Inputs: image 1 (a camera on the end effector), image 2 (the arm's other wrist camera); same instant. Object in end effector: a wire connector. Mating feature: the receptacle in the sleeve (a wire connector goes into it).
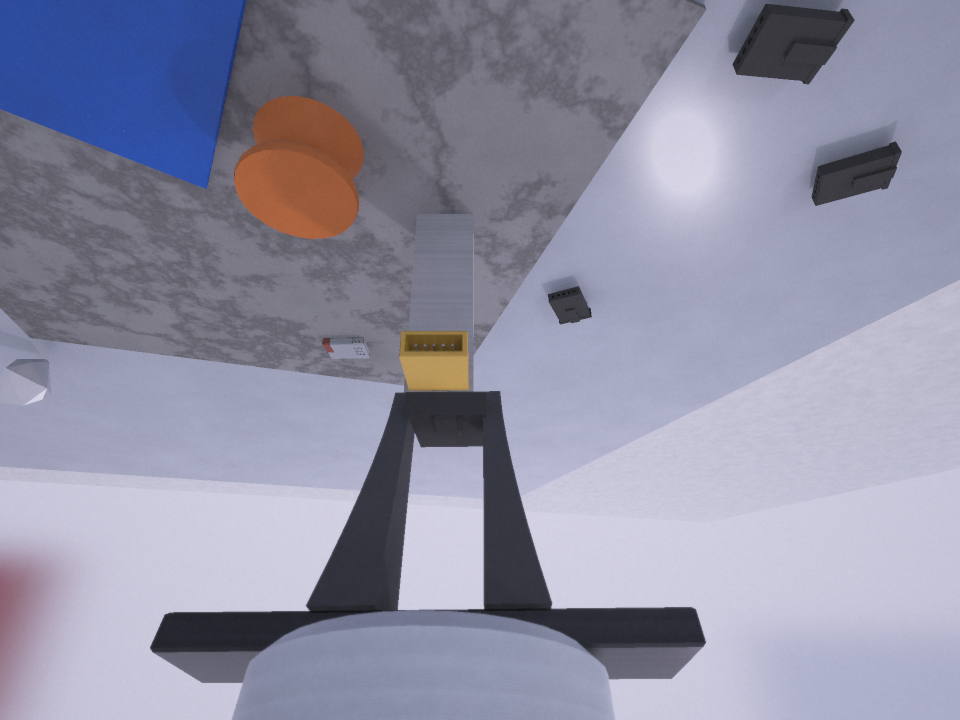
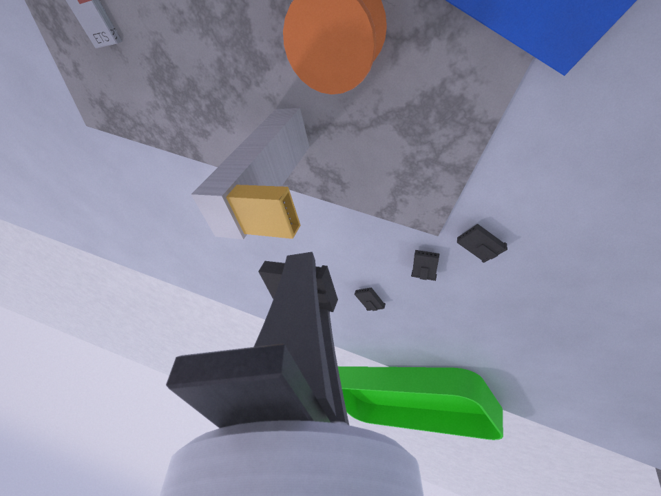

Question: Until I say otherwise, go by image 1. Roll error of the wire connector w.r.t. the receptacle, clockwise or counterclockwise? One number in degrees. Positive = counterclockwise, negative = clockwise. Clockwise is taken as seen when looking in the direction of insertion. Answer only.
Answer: 0
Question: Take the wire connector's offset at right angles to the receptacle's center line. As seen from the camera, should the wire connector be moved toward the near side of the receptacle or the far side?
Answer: far
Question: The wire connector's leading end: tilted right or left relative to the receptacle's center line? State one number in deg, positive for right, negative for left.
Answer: 2
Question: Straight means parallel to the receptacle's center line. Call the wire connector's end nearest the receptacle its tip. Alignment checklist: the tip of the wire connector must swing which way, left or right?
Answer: left
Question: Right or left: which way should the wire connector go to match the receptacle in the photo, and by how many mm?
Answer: Left, 2 mm
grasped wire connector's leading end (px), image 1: (452, 438)
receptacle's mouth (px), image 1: (433, 342)
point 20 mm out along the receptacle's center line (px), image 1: (428, 308)
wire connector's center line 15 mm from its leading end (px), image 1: (448, 419)
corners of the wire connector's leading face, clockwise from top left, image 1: (421, 429), (483, 428), (483, 446), (420, 447)
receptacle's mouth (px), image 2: (291, 213)
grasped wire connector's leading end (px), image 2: (268, 281)
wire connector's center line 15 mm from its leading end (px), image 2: (303, 286)
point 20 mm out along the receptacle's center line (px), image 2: (333, 216)
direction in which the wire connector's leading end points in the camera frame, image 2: [-0.93, -0.08, 0.36]
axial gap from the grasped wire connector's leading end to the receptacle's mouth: 3 mm
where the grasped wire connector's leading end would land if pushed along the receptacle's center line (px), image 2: (262, 280)
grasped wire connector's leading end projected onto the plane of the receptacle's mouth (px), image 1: (453, 441)
